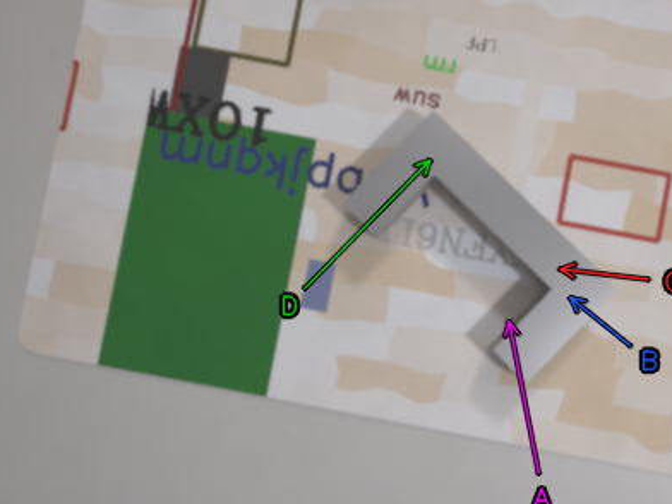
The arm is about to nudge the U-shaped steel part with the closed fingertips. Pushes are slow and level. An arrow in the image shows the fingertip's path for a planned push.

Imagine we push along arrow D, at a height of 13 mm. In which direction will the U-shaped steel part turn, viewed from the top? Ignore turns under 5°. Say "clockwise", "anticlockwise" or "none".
clockwise
